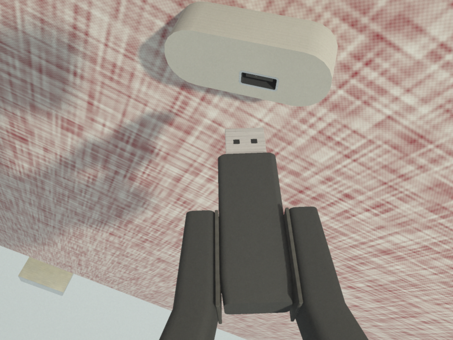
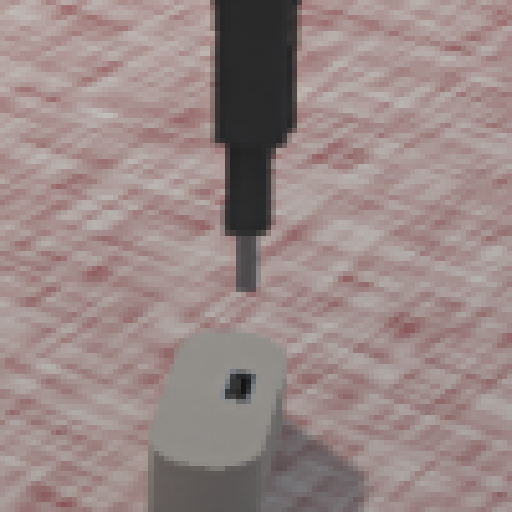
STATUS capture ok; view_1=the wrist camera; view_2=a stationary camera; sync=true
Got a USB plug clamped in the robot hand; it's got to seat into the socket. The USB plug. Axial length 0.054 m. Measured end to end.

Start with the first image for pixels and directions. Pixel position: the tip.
(244, 132)
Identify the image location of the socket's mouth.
(258, 81)
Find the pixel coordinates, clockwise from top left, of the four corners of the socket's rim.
(241, 72), (277, 79), (275, 90), (240, 82)
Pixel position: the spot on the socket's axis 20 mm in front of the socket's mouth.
(244, 123)
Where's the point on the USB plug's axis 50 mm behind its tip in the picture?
(256, 292)
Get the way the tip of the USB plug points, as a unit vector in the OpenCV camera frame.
[-0.03, -0.80, 0.60]
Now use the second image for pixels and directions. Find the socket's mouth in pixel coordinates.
(239, 386)
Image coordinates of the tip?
(247, 287)
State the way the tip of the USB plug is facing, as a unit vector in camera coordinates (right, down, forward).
[-0.01, 0.98, 0.18]
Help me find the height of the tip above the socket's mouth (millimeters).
23.4 mm
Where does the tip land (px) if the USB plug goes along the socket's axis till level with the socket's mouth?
(240, 384)
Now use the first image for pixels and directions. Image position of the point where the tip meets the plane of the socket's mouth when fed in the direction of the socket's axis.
(260, 81)
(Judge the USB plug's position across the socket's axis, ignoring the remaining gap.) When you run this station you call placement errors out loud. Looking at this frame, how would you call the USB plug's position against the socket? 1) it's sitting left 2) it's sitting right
2
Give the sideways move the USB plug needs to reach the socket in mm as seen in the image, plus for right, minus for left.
-0.8 mm
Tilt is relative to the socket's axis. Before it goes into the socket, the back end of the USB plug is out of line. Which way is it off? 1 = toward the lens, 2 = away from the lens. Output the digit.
1
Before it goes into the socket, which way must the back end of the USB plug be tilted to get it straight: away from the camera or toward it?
The back end must be tilted 7.5° away from the camera.
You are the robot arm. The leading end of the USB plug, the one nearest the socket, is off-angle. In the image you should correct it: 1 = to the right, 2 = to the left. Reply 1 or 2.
1
